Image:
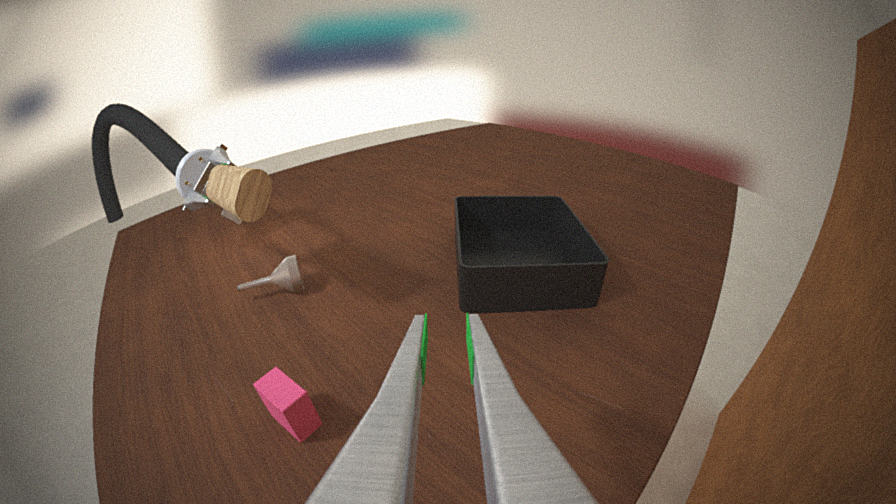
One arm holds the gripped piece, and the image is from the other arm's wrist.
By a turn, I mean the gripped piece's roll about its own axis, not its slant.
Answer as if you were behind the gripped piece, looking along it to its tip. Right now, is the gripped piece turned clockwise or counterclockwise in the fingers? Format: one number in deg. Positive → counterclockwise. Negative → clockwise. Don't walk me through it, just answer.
-15
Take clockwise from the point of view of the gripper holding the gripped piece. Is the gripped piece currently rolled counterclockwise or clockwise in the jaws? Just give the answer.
Clockwise
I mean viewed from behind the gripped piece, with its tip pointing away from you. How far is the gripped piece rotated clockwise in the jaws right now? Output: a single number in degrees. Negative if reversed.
15
